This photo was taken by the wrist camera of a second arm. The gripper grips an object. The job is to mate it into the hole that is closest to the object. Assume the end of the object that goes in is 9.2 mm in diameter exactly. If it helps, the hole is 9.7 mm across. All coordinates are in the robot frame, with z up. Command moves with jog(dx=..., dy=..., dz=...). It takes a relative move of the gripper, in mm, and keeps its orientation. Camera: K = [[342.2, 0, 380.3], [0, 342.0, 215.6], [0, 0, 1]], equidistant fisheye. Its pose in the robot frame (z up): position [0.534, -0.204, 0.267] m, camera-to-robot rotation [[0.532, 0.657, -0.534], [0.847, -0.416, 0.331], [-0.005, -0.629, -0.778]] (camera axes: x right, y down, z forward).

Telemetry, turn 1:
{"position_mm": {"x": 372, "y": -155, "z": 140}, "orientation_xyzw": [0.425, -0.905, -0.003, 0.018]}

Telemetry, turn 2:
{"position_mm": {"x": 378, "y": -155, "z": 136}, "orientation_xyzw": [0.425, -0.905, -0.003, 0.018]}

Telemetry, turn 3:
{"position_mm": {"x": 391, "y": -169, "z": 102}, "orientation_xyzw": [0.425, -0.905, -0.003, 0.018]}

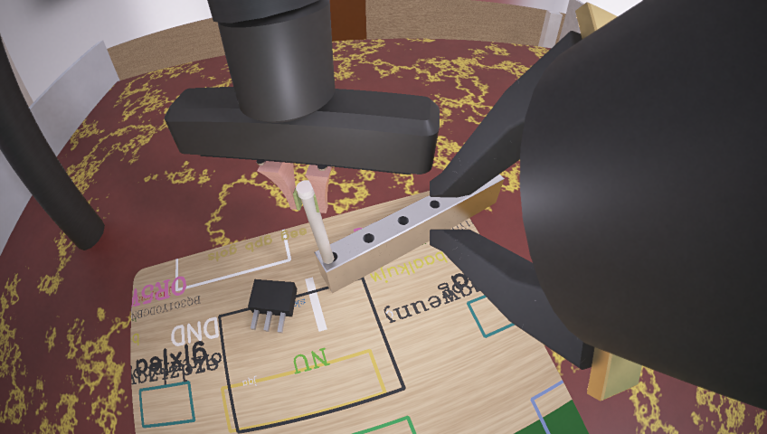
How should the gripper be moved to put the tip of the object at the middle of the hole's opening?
jog(dx=-2, dy=3, dz=-1)
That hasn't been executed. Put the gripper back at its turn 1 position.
jog(dx=-19, dy=14, dz=38)
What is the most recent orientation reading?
[0.425, -0.905, -0.003, 0.018]
